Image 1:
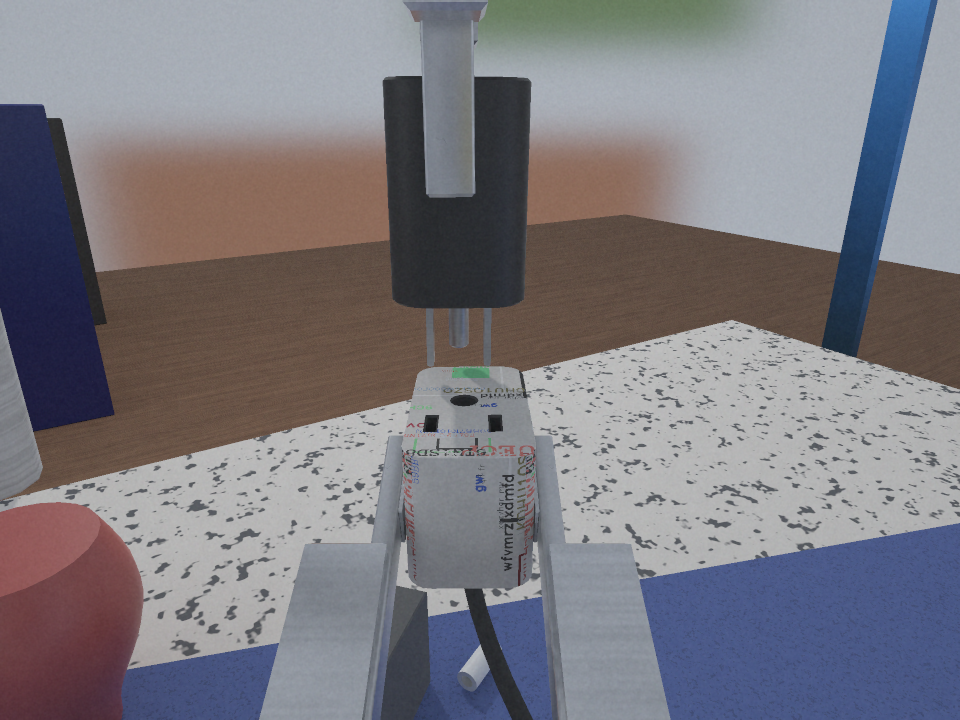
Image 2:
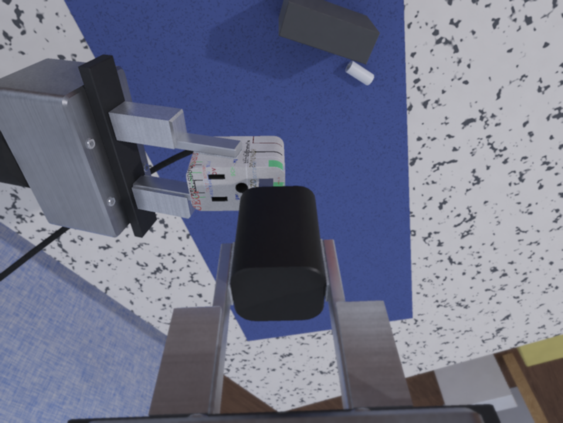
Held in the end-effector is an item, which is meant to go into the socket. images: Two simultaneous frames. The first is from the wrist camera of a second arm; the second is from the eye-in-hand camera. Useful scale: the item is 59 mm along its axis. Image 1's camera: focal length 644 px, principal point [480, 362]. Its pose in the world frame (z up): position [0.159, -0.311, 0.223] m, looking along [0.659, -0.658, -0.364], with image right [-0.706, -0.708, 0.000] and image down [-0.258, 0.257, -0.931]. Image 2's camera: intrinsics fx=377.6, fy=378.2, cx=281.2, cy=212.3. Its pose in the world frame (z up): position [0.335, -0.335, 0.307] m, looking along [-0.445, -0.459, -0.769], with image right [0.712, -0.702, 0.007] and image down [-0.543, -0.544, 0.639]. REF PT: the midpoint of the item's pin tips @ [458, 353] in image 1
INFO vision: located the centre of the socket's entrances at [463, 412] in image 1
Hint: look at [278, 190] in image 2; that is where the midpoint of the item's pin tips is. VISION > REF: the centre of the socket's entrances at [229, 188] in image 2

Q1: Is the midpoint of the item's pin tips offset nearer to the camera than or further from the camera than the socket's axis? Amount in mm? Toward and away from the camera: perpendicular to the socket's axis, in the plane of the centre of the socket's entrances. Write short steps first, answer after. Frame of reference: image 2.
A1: Image 2: leading end at [278, 190], socket at [229, 188]
Image 1: leading end at [458, 353], socket at [463, 412]
Let g be the gap along the axis, d the offset away from image 2's camera, and s the offset to the right in image 2
s ≈ 22.5 mm
In image 2 it looks -2.4 mm out along the axis: 0.59 g + 0.8 d - 0.09 s = -2.4
In image 1 it looks 13.7 mm out along the axis: 0.9 g - 0.05 d + 0.42 s = 13.7
Solving: g = 4.5 mm, d = -3.8 mm
Final answer: Nearer, 3.8 mm
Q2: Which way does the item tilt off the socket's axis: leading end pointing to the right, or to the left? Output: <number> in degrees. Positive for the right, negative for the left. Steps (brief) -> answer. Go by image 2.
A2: Leading end at [278, 190]
50 mm back along its center line: [278, 275]
If it were straight, that would be at [279, 274]
The difference has a component of 1.2 px to the left
At about 2.83 px/mm, that's 1.2 / 2.83 = 0.4 mm
Its back end leans asin(0.4 / 50) = 0° that way
Final answer: 0
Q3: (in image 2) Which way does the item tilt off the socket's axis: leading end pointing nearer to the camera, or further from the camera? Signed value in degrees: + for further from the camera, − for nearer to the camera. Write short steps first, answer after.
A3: If it were straight, the item would be seen about 36° from end-on
It's seen about 37° from end-on
Its back end leans 37 - 36 = 1° further from the camera, so its leading end points nearer to the camera
Final answer: -1
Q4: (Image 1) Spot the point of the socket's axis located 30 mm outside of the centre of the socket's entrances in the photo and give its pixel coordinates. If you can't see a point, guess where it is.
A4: [461, 267]
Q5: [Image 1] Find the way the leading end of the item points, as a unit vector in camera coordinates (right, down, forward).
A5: [-0.01, 0.93, 0.36]
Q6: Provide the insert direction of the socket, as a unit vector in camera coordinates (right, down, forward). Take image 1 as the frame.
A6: [0.00, 0.94, 0.35]
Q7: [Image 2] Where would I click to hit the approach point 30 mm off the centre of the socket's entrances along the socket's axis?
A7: [222, 231]
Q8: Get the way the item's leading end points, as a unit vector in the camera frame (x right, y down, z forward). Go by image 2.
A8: [-0.01, -0.64, 0.76]
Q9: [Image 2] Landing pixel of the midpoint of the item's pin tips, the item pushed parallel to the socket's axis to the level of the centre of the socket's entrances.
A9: [278, 184]
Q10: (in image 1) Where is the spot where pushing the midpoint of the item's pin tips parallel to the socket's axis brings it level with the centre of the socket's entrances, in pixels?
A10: [459, 371]
